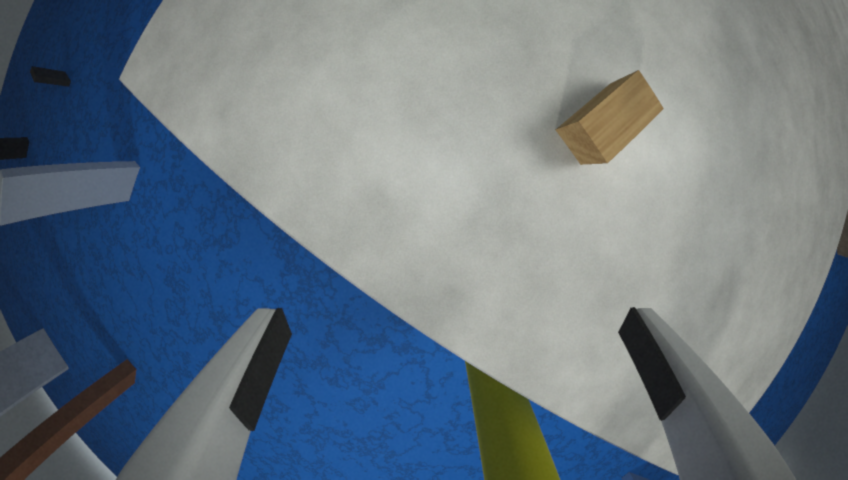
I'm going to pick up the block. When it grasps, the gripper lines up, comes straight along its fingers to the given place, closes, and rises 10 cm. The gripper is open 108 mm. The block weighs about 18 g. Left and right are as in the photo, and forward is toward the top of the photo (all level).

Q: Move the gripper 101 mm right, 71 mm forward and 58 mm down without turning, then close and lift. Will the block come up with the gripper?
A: Yes.
